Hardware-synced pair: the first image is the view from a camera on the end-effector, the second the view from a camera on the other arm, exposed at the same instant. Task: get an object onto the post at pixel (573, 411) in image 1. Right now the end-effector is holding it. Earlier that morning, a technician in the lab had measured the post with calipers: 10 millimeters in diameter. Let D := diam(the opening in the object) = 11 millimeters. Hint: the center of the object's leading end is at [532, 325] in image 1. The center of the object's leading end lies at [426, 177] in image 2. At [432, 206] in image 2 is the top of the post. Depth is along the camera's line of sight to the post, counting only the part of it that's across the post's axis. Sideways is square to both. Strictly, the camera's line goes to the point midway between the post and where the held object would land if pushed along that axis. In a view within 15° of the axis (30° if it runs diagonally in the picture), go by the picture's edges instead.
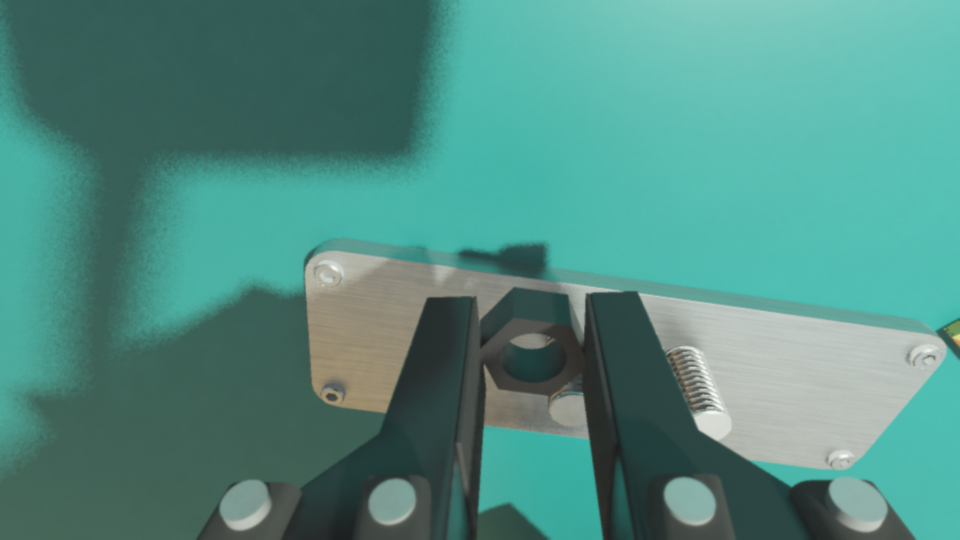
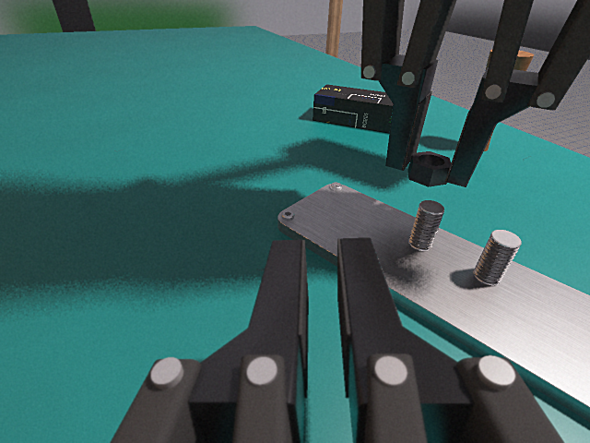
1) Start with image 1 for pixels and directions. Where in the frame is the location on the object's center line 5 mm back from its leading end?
[532, 344]
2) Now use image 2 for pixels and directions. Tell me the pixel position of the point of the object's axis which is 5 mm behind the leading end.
[429, 167]
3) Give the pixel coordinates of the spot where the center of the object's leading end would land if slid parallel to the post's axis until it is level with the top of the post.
[426, 177]
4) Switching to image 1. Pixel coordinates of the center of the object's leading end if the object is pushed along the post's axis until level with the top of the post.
[532, 325]
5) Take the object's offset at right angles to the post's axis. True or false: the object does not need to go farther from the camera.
False
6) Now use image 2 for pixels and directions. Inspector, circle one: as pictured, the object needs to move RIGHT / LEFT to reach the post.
Right
